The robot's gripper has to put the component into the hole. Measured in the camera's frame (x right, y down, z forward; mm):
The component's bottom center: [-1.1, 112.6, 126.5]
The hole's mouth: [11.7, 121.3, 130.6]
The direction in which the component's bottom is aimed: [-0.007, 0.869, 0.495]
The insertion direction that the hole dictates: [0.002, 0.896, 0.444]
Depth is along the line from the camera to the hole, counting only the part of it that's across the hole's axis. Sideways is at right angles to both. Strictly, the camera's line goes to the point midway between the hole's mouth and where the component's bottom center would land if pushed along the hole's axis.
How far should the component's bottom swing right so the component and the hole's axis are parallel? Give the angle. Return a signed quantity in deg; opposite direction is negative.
+1

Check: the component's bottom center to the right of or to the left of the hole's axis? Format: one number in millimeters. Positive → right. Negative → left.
-12.8

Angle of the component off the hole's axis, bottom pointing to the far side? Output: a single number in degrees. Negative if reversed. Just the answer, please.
+3
